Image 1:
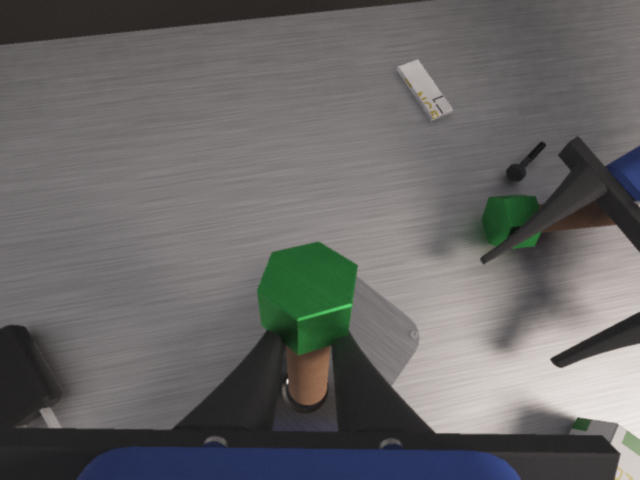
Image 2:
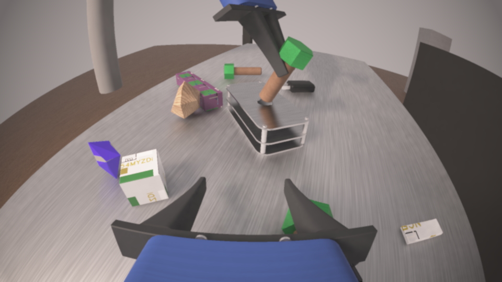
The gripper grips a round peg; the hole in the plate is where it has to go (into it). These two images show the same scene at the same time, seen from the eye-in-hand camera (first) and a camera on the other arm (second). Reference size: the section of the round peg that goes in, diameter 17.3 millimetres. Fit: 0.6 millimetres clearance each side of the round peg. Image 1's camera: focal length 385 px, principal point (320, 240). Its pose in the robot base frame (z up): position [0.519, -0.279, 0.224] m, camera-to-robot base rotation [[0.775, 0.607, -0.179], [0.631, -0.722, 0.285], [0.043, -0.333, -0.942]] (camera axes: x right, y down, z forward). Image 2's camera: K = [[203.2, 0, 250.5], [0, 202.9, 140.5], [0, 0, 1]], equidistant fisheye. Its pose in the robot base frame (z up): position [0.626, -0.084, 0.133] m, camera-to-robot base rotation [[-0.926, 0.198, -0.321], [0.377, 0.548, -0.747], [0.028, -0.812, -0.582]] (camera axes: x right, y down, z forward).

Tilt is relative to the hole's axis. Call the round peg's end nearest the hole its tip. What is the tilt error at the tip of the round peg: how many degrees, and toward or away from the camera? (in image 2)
11° away from the camera
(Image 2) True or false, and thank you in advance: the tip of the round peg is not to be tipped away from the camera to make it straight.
True
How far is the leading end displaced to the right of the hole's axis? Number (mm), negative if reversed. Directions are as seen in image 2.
-0.1
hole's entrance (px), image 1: (305, 388)
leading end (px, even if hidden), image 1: (307, 387)
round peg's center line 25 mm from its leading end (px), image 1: (308, 359)
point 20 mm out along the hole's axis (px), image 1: (305, 389)
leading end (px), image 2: (265, 98)
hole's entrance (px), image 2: (265, 101)
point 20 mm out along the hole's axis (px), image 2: (266, 85)
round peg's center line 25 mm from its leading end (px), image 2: (275, 82)
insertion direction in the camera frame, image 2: [-0.03, 0.81, 0.58]
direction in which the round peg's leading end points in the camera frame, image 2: [-0.43, 0.59, 0.68]
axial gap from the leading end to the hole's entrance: 4.2 mm
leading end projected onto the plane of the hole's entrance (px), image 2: (264, 101)
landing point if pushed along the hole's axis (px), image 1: (307, 387)
